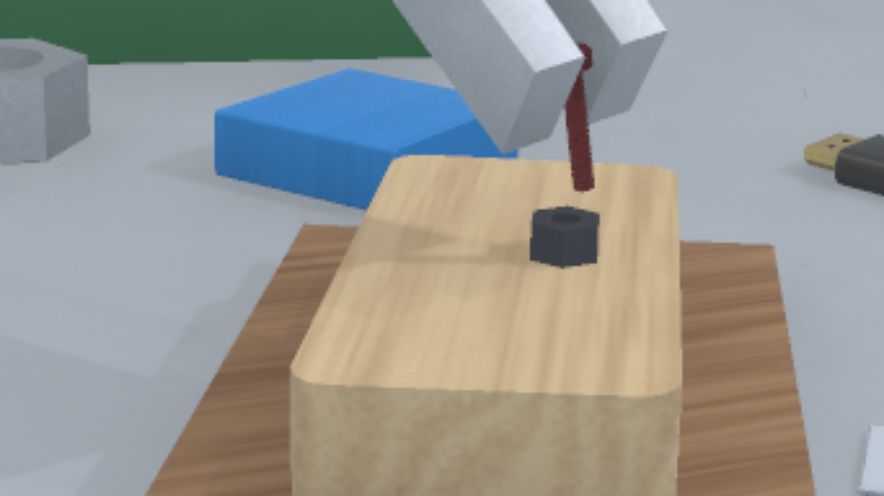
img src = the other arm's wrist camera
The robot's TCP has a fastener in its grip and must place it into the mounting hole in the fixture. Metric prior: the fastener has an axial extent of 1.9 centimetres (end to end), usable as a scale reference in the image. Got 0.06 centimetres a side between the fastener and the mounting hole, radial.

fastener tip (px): [584, 187]
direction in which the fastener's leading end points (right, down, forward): [0.06, 0.93, 0.37]
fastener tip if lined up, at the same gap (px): [567, 178]
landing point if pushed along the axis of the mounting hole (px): [582, 227]
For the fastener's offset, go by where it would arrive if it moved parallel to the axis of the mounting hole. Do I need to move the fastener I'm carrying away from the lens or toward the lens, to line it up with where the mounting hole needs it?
I need to move it away from the lens.
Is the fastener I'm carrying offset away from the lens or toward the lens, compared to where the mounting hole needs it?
It's offset toward the lens.
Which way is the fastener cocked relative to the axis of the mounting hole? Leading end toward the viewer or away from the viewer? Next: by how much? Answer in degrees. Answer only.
5 degrees away
